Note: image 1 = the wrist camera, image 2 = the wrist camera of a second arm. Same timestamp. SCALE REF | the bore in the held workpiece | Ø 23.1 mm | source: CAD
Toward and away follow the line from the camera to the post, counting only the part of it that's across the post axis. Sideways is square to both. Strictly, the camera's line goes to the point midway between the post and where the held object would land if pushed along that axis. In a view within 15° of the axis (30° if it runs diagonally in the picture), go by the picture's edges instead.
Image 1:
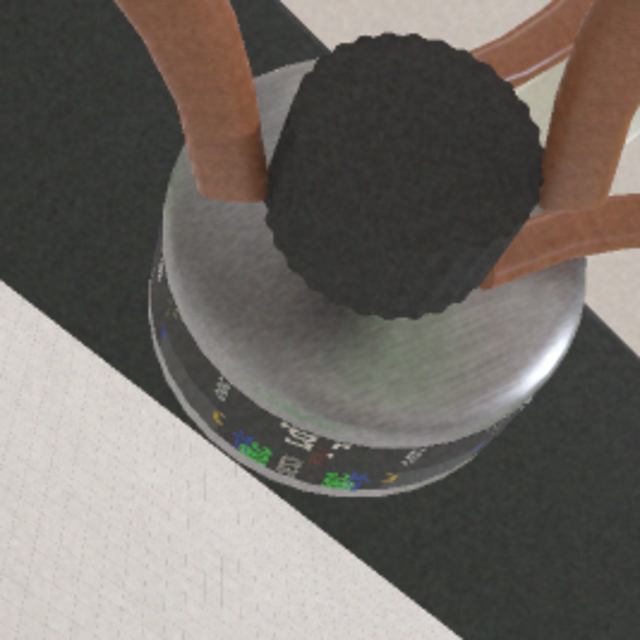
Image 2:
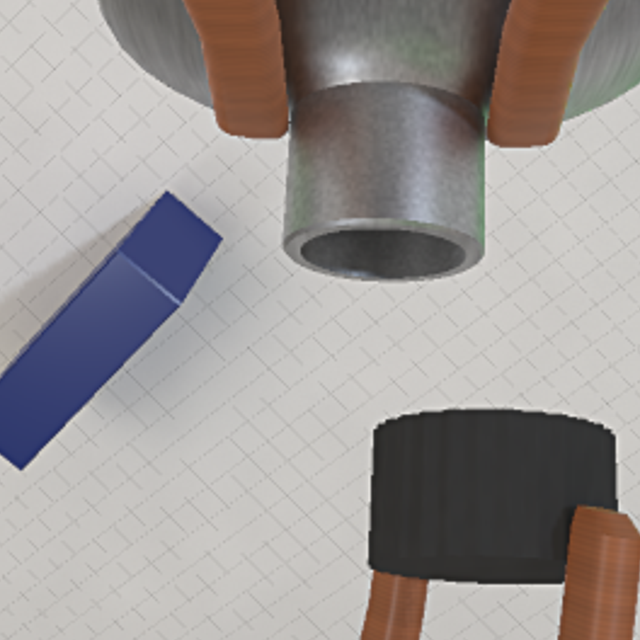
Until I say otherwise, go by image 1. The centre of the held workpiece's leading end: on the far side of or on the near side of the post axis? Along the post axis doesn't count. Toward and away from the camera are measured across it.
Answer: near side

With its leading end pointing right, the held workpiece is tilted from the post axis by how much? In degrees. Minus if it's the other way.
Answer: -1

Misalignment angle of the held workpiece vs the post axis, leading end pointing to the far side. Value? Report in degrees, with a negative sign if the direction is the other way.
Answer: -2

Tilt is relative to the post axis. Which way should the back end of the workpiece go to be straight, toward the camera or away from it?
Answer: Toward the camera, by 2°.

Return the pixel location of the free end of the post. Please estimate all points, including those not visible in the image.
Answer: (432,136)

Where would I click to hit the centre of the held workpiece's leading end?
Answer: (383,210)

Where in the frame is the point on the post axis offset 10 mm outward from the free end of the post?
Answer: (452,95)

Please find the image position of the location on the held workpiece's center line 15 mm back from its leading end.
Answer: (421,138)

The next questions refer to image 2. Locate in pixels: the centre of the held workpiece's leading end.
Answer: (493,435)

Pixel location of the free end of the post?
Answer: (383,254)

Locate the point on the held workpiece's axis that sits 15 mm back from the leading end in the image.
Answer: (492,569)

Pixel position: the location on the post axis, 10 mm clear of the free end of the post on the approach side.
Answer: (380,346)

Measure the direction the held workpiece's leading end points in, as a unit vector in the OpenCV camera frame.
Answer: [0.04, -0.91, 0.41]

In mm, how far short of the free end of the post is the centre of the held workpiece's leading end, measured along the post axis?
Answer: 15.4 mm

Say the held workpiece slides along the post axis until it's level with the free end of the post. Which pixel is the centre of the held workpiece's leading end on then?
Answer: (493,307)

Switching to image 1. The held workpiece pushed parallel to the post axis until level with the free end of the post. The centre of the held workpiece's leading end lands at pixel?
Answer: (354,269)
